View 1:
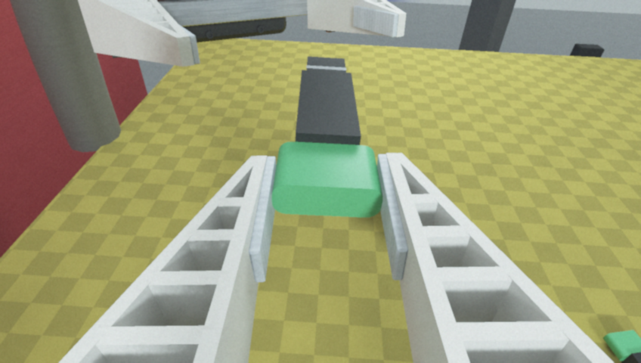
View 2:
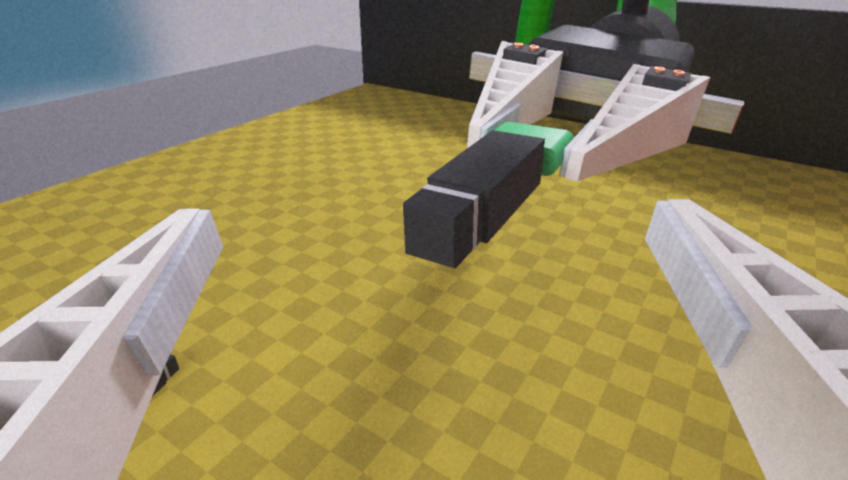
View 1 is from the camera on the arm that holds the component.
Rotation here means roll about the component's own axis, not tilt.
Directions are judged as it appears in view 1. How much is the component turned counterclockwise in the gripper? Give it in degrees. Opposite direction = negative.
-5

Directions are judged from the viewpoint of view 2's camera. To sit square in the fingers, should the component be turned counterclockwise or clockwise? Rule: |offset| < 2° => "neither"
Clockwise

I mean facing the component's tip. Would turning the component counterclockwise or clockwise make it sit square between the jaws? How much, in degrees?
Clockwise, 5°
